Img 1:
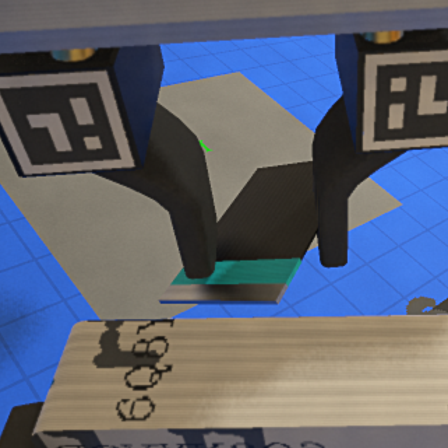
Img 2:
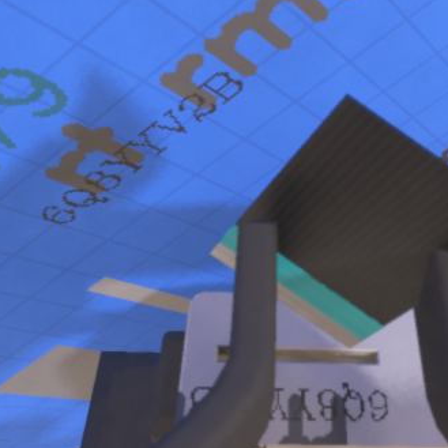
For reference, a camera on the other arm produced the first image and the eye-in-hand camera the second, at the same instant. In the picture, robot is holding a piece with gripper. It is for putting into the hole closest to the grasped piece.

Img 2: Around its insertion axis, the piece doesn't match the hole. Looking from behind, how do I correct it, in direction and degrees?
Counter-clockwise by 23°

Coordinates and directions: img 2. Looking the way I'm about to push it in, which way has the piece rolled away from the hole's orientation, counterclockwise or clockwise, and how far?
Clockwise, 23°.

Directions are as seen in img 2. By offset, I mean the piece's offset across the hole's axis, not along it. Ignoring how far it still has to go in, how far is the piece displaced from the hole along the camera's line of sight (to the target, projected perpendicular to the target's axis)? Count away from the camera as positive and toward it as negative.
+2.1 mm

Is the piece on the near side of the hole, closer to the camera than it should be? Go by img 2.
No

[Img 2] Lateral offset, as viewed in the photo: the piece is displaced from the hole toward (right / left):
Left

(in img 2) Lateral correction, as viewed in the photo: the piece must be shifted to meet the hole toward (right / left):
Right

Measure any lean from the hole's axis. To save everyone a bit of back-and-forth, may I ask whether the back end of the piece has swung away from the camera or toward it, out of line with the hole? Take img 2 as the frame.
Away

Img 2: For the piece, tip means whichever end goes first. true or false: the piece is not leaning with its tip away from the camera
true

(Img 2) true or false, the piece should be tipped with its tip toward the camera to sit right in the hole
false

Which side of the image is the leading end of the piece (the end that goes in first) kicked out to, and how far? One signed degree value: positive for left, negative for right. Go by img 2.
20°

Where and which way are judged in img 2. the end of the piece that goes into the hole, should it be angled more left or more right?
right

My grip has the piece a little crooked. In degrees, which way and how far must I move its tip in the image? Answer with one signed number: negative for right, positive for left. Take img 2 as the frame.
-20°

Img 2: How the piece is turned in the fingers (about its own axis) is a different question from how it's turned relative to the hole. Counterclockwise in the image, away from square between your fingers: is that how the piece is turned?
No
